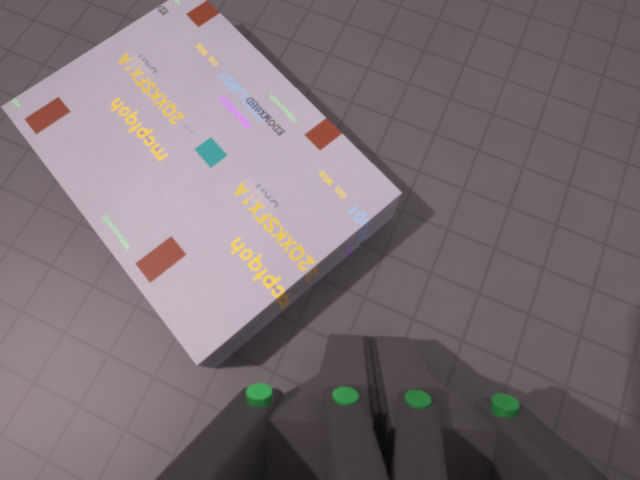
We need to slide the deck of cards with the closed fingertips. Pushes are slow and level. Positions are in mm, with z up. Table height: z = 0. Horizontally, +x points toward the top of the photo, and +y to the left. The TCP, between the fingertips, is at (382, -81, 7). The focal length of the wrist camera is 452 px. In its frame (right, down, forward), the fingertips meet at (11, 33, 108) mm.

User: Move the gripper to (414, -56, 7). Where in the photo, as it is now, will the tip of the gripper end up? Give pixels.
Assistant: (268, 250)

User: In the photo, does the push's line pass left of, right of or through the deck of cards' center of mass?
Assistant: Through it

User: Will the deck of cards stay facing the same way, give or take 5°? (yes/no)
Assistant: yes

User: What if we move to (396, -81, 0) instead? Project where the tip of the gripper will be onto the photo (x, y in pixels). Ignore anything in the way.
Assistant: (362, 321)

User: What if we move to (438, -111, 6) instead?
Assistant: (468, 168)
